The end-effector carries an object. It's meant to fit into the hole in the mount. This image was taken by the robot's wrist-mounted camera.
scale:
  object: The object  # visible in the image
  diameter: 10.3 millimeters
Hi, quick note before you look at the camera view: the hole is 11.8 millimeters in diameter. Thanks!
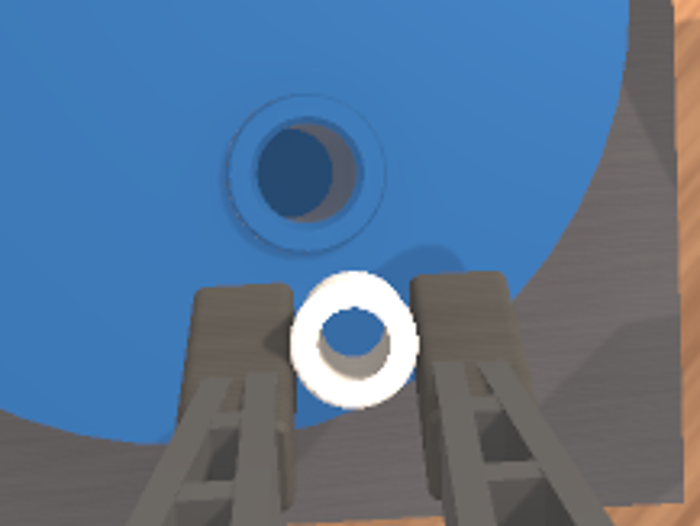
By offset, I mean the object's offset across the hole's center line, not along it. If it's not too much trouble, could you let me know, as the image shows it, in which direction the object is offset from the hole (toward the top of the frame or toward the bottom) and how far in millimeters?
Toward the bottom of the frame, 14.4 mm
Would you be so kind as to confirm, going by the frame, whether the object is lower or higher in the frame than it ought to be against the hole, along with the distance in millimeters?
Lower, 14.4 mm
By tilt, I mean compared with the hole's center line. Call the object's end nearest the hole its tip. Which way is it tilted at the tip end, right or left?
right
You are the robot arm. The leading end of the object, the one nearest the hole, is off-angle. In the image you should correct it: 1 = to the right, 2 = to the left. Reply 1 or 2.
2
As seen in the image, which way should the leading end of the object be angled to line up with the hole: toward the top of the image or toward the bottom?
top
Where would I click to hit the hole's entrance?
x=307, y=173
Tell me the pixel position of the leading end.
x=353, y=325
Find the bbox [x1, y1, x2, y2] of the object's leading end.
[299, 271, 406, 379]
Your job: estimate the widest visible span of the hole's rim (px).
100 px
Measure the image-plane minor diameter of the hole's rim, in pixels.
99 px
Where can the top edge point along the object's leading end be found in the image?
x=353, y=271
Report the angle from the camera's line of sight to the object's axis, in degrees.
3.1 degrees
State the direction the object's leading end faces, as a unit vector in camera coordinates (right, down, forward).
[-0.07, 0.07, 0.99]
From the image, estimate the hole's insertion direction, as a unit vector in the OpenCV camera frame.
[-0.19, 0.04, 0.98]
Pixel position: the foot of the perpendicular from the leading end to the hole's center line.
x=349, y=174
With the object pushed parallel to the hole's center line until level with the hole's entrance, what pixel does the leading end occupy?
x=310, y=296
